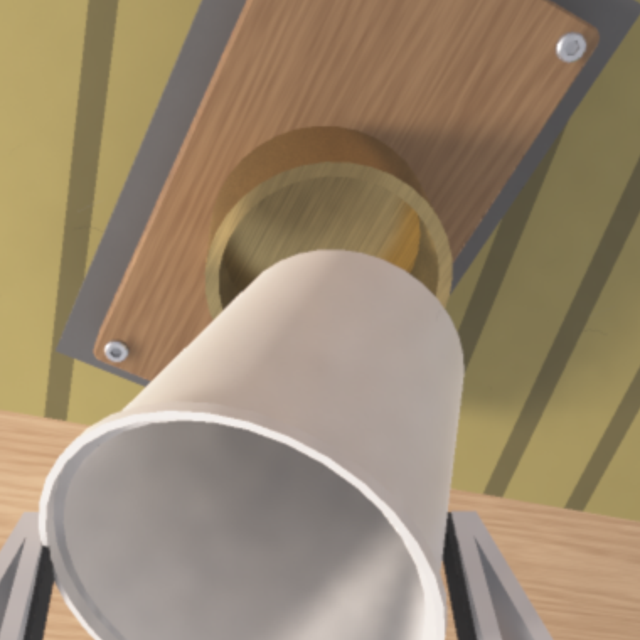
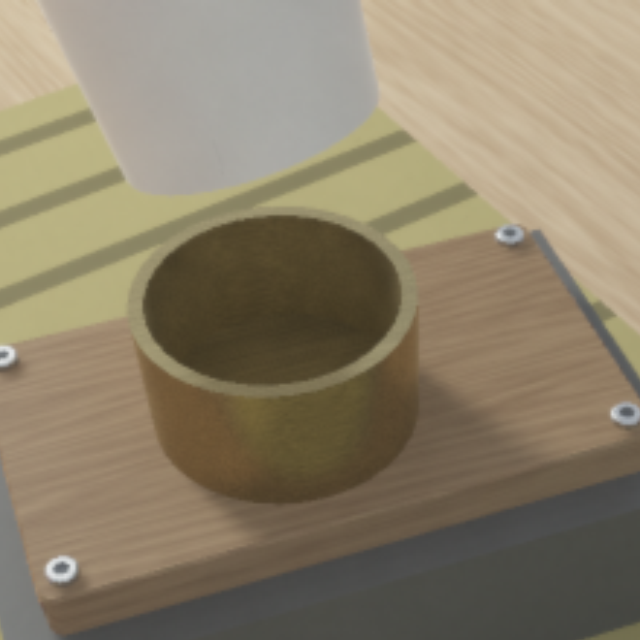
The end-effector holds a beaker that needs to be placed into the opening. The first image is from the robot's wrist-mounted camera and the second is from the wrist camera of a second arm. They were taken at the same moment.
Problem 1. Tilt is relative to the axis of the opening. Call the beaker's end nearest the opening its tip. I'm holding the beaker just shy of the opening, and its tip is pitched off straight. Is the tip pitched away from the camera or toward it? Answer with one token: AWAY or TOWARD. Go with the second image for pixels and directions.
TOWARD
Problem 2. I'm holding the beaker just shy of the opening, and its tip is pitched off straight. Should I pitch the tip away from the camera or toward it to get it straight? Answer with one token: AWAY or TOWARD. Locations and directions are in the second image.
AWAY
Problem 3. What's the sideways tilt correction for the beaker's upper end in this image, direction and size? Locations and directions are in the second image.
Right, 13°
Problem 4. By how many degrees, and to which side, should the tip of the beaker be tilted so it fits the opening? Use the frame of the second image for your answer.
13° to the left
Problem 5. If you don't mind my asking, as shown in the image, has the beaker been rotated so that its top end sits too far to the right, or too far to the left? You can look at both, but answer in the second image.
Its top end sits 13° too far to the left.
